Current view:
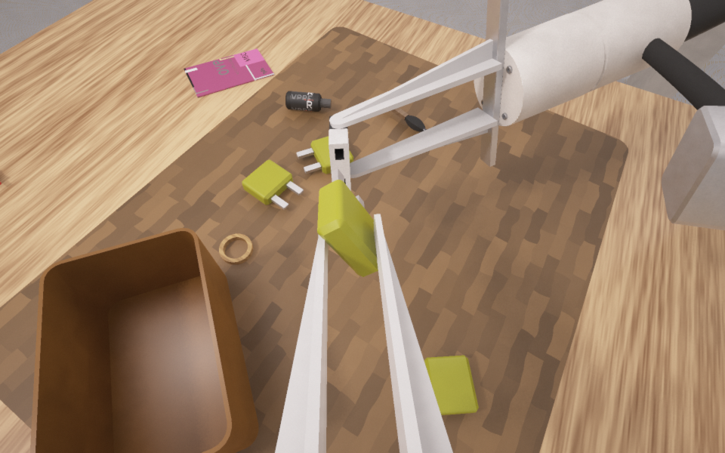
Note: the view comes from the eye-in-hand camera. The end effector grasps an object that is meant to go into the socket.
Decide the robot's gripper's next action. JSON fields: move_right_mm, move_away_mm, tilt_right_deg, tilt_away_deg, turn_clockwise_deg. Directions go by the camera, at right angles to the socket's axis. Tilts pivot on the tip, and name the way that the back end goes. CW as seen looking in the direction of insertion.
{"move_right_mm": -4.5, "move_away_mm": 3.5, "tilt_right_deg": 0, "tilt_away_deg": 0, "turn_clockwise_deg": 30}
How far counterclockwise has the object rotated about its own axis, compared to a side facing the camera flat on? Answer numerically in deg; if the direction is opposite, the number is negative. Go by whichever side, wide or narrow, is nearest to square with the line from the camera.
29.7
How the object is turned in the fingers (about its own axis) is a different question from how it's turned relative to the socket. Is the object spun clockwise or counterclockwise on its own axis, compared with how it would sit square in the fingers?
counterclockwise
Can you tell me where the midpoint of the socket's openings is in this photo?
(340, 169)
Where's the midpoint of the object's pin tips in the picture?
(348, 186)
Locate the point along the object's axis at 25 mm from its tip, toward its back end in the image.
(350, 214)
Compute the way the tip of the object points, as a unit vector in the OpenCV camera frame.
[-0.05, -0.68, 0.73]
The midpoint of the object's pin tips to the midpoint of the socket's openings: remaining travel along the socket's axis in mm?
23.9 mm
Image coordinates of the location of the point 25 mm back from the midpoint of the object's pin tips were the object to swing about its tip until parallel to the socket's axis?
(350, 214)
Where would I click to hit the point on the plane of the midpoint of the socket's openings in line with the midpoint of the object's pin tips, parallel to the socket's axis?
(347, 164)
